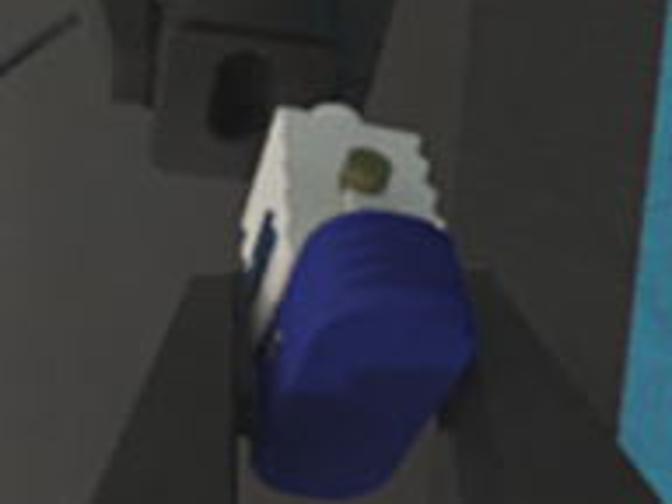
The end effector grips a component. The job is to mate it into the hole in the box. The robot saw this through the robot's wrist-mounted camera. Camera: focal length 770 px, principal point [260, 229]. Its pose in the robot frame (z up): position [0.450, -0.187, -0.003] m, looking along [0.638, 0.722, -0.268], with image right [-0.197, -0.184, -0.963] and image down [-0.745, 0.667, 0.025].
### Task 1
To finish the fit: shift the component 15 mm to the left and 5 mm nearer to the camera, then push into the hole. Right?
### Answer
Not yet. Swing the component's rear end 6 degrees further from the camera, pivoting on its tip. Roll it 4 degrees anticlockwise, as seen from its rear end. Then make that move, and slide it straight in.
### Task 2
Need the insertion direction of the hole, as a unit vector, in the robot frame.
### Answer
[0.99, 0.00, -0.17]
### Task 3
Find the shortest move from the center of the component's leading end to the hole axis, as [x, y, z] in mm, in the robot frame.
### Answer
[2.6, -1.1, 15.4]
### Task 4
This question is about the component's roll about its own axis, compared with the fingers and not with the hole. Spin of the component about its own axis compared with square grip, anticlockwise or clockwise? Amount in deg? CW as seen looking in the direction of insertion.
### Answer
Clockwise, 14 degrees
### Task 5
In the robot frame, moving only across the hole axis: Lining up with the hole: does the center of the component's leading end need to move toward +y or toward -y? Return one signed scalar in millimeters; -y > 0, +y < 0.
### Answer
1
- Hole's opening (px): [243, 100]
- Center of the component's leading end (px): [323, 148]
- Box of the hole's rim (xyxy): [210, 54, 278, 142]
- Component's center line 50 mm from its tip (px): [346, 352]
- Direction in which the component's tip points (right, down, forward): [0.00, -0.66, 0.75]
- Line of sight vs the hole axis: 38 degrees
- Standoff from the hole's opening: 10 mm
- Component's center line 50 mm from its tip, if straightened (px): [354, 373]
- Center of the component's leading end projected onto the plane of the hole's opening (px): [319, 114]
